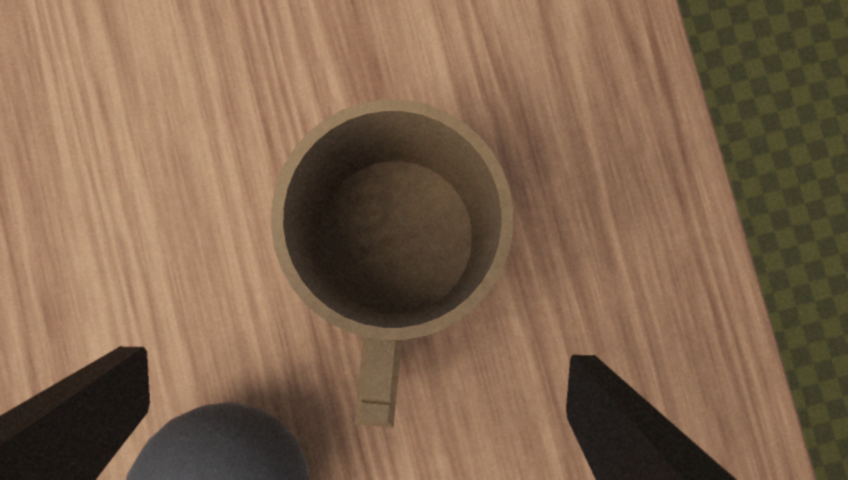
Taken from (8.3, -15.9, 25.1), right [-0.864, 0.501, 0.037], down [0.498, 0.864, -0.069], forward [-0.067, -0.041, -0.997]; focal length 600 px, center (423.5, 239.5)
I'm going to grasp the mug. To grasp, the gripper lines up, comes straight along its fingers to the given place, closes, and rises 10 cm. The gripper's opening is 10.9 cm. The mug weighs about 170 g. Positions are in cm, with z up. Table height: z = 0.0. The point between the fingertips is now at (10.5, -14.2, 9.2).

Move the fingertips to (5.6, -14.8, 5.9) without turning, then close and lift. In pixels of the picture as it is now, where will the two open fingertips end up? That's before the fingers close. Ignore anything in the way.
(322, 264) and (659, 272)

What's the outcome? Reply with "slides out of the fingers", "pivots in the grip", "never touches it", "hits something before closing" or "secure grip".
hits something before closing
